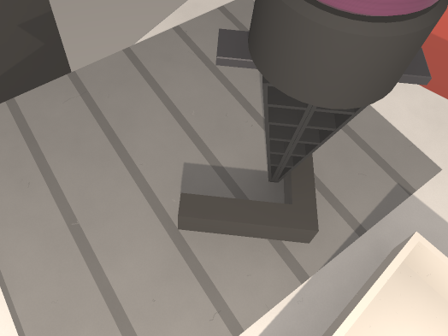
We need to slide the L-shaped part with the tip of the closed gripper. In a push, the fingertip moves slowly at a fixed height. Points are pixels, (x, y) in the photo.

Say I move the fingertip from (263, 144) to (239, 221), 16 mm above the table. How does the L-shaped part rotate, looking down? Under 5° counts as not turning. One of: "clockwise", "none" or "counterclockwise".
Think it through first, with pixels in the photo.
In the photo, it goes mostly down.
The center of mass is at (267, 200).
The push's line passes left of the center of mass.
Pushing down, left of the center of mass, turns it counterclockwise.
Answer: counterclockwise
